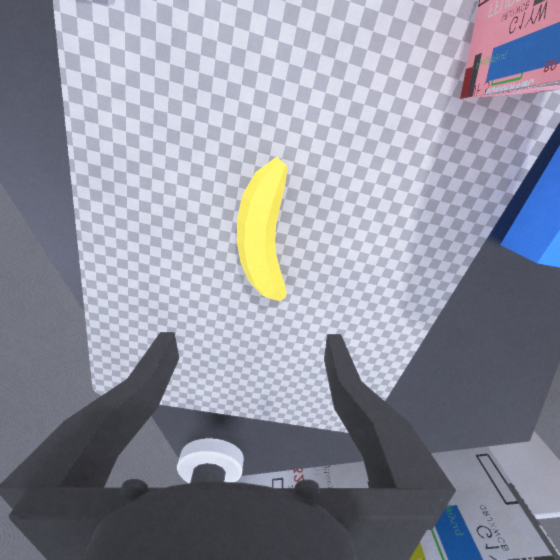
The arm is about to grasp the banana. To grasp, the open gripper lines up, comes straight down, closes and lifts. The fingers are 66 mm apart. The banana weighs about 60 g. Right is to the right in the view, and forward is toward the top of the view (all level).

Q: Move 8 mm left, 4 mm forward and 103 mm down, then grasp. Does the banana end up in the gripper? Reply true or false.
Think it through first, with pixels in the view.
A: Open fingertips: (209, 249) and (295, 251)
Their height above the table: 35 mm
Way in: clear.
Between the pads: nothing. They close 7 mm short of it.
Answer: false
